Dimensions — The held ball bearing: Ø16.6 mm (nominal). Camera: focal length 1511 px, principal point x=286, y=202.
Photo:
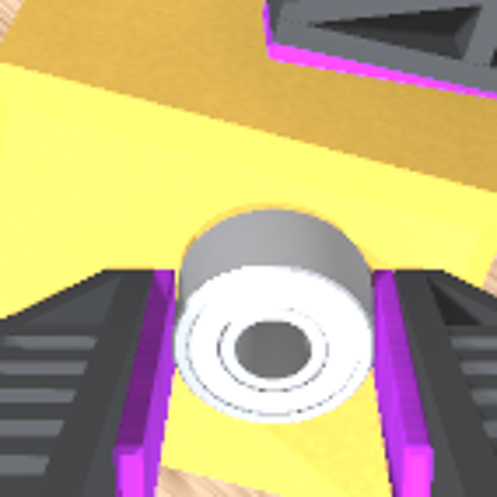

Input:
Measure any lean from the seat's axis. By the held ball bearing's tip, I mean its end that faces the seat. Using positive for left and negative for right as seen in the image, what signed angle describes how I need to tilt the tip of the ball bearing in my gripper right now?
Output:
-5°
